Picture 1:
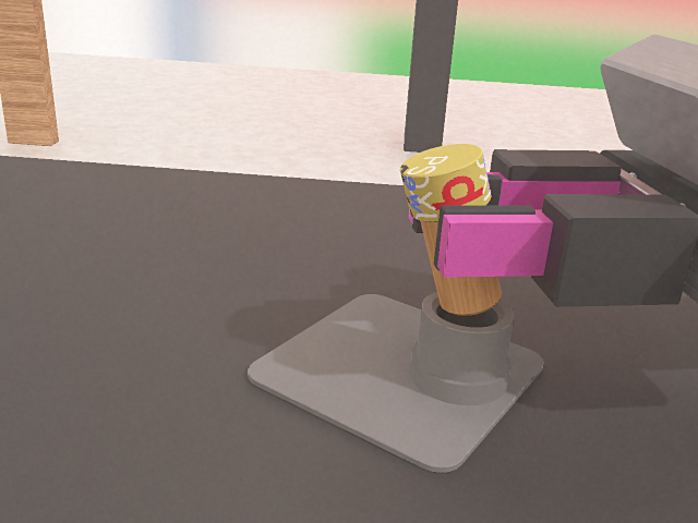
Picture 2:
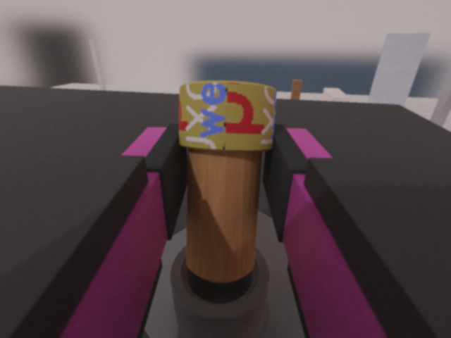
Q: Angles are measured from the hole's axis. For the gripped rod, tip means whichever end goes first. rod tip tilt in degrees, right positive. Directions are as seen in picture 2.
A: -2.4
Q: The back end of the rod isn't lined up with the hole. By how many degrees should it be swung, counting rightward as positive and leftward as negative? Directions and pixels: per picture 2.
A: -2.4°
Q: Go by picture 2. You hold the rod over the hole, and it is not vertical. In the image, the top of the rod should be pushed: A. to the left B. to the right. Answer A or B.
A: A
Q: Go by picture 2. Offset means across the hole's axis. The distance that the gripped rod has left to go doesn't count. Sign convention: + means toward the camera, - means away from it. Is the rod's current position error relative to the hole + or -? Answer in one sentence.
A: The error is +.
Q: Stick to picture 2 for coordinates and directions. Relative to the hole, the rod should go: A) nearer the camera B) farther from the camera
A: B
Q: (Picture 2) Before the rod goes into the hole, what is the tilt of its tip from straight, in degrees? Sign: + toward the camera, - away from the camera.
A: +17.7°
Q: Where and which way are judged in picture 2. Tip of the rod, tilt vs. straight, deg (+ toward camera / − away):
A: 17.7°
